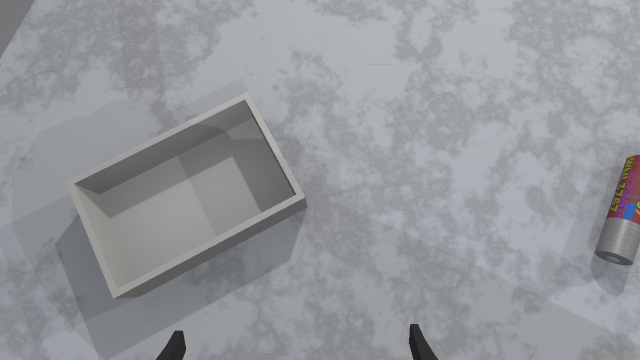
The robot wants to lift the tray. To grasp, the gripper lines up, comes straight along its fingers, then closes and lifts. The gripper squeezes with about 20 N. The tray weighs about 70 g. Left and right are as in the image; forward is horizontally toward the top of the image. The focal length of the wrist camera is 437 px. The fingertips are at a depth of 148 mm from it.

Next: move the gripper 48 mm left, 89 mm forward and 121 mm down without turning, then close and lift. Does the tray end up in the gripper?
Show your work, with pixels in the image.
Open fingertips: (179, 175) and (294, 172)
Their height above the table: 15 mm
Way in: a finger hits the tray at (296, 191).
Answer: No
